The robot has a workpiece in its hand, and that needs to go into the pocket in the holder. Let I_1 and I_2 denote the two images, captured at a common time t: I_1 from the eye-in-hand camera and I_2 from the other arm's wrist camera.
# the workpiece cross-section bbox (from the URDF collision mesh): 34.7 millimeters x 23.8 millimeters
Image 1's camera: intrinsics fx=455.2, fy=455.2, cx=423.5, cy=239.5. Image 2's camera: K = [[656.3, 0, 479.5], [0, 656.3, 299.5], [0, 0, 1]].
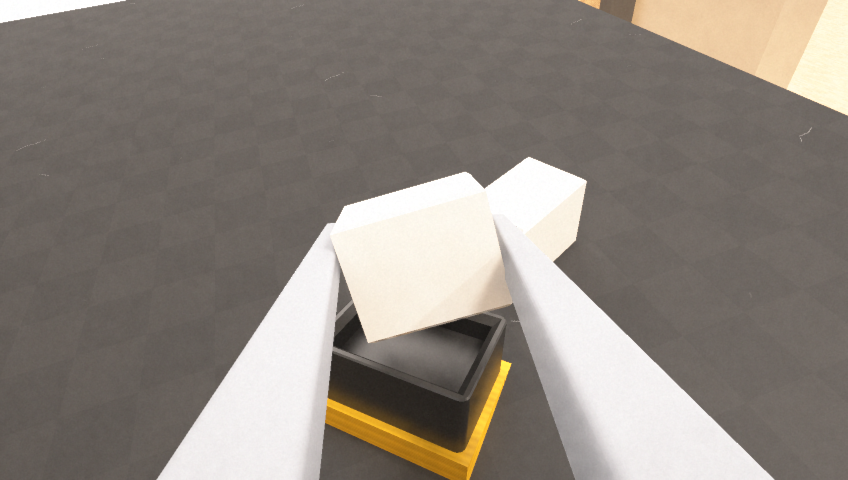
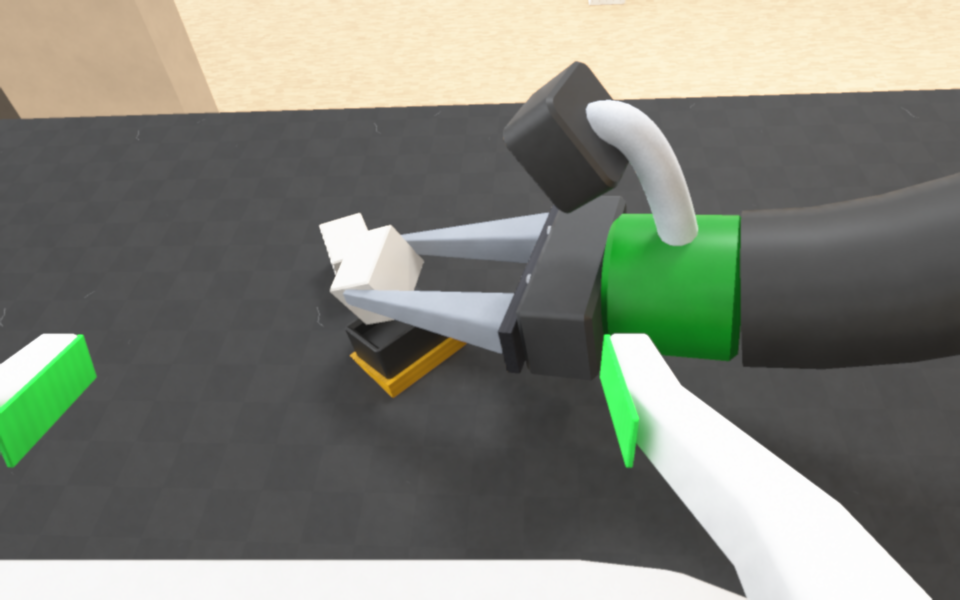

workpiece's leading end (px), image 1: (437, 304)
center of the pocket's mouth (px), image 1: (412, 329)
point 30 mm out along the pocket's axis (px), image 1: (412, 231)
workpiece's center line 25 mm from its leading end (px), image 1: (410, 213)
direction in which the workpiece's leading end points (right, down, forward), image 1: [0.27, 0.92, 0.29]
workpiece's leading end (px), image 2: (396, 293)
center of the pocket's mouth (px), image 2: (395, 315)
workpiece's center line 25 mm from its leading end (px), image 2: (365, 262)
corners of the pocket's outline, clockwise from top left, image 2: (351, 325), (409, 287), (438, 304), (379, 345)
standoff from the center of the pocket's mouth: 8.7 mm
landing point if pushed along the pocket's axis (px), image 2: (401, 307)
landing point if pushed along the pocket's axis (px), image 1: (436, 330)
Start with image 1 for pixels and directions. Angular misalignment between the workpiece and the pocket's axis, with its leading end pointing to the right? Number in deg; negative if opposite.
16
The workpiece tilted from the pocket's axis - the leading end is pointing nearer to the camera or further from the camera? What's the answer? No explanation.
nearer
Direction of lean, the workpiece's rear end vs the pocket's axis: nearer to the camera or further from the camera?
further
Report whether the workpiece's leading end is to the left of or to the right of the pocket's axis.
right
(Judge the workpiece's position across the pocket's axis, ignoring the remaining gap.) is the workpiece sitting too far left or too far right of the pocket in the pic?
too far right
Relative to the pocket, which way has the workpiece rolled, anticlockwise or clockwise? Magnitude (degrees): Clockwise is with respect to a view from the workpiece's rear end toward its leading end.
anticlockwise, 30°
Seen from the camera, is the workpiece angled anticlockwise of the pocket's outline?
Yes
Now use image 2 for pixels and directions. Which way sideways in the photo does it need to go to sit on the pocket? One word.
left
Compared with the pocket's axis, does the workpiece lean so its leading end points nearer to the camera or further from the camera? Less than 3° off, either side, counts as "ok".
further
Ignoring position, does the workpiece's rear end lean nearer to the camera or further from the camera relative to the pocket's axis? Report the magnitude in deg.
nearer, 4°
